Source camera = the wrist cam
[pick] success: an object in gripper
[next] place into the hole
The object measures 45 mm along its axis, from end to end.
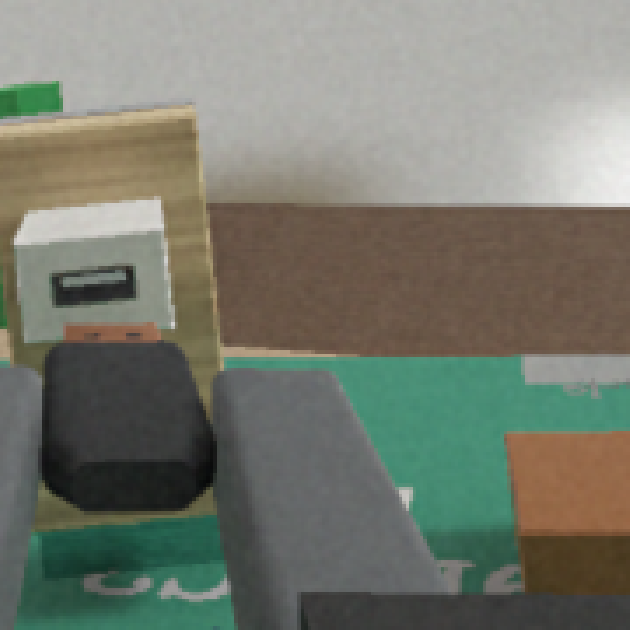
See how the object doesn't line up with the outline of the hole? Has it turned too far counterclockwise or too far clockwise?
clockwise

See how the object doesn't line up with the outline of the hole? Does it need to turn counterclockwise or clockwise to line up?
counterclockwise

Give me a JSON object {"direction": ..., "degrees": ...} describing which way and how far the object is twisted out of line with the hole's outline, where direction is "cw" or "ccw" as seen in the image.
{"direction": "cw", "degrees": 7}

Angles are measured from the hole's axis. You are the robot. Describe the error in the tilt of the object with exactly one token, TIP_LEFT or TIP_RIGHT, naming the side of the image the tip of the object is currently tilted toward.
TIP_LEFT

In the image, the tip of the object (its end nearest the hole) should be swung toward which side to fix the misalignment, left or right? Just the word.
right

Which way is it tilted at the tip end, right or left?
left

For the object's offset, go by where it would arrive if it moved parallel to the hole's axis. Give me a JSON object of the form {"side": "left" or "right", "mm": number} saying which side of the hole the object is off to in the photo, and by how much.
{"side": "right", "mm": 2.9}

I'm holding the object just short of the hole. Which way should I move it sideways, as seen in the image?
Left.

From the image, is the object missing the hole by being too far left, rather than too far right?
No
